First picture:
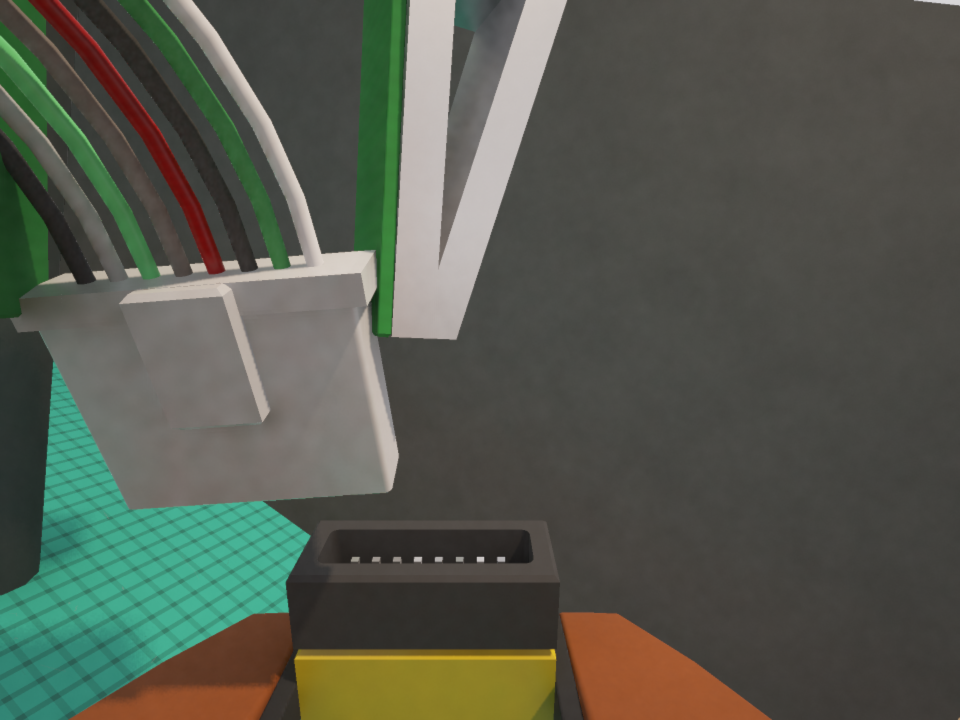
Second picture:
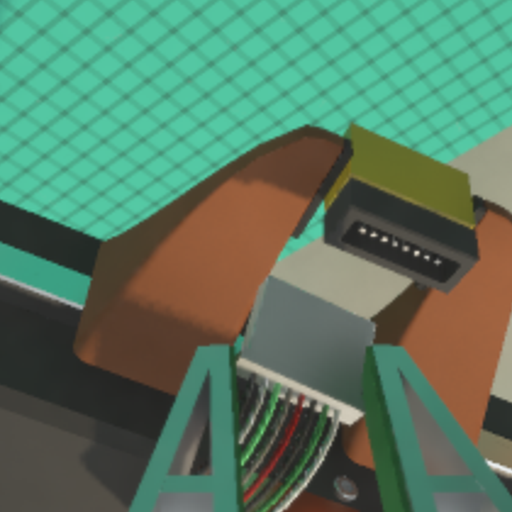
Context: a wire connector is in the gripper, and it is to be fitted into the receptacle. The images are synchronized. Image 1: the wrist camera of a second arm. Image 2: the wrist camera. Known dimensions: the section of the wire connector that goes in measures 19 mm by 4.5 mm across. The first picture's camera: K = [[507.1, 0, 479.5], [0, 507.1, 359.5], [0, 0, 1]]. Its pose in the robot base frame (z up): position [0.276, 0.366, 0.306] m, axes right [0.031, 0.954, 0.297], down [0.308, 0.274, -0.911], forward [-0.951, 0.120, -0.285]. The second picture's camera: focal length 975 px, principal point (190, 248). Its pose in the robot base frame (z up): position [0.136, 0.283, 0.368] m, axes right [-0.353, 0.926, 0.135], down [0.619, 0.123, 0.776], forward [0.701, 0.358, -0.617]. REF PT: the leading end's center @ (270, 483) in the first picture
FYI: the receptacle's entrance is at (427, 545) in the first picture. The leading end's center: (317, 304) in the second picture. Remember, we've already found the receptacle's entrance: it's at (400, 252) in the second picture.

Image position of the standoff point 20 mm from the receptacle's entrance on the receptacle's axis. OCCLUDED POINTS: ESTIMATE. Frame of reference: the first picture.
(421, 340)
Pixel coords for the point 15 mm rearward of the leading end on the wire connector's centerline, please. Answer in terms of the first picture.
(207, 292)
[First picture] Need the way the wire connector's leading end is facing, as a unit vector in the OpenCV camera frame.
[0.07, 0.89, 0.45]
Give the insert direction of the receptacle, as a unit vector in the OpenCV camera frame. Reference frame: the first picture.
[0.00, 0.97, 0.26]
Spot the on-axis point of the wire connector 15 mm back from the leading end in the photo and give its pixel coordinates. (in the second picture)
(298, 385)
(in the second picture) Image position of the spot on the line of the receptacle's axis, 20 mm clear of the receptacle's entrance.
(405, 343)
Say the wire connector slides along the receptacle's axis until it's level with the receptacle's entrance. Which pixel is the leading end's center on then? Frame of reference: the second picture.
(319, 258)
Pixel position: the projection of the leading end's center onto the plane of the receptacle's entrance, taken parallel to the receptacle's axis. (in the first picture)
(284, 604)
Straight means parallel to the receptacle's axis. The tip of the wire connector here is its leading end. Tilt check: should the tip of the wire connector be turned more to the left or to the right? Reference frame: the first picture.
left
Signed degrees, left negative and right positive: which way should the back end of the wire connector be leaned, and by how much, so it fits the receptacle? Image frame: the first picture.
+7°
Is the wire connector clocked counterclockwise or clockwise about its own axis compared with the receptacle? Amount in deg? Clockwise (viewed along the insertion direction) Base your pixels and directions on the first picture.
0°
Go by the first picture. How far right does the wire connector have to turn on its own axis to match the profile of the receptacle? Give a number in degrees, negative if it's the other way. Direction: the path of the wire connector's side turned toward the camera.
0
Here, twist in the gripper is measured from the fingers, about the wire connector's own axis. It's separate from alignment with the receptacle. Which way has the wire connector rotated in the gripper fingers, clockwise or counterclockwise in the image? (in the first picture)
Clockwise
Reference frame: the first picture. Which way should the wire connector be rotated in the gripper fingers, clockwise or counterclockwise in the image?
Counterclockwise
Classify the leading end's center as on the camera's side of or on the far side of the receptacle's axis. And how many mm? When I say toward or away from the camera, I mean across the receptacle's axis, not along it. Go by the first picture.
Camera's side, 4.6 mm
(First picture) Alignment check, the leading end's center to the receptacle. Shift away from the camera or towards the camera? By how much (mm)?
Away, 4.6 mm
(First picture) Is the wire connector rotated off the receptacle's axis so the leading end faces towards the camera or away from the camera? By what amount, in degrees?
Away, 10°
